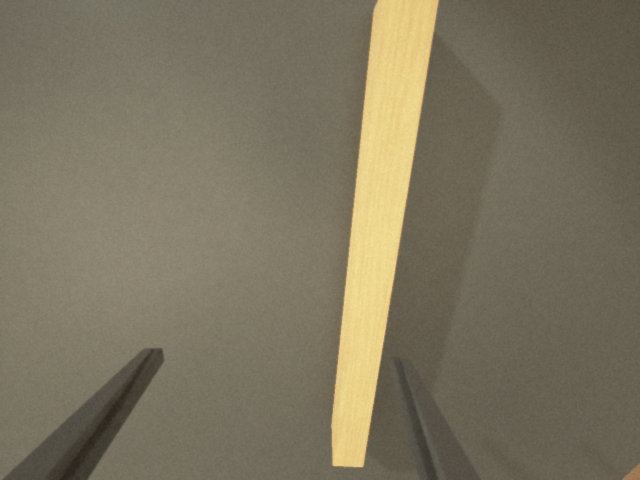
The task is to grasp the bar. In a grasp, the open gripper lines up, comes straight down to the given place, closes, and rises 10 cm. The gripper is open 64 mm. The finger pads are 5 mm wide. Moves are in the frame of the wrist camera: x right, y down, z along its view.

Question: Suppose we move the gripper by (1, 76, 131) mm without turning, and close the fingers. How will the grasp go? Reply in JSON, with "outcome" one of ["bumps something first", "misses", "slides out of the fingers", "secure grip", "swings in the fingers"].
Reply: {"outcome": "bumps something first"}

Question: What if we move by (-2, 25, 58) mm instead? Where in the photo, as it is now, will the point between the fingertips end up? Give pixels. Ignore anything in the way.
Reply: (290, 366)

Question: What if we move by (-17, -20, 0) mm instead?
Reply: (219, 286)

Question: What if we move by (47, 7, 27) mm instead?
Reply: (415, 349)

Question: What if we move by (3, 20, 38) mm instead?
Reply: (297, 373)

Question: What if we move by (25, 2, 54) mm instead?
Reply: (348, 318)

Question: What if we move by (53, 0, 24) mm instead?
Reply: (436, 333)

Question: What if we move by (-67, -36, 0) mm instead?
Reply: (41, 230)
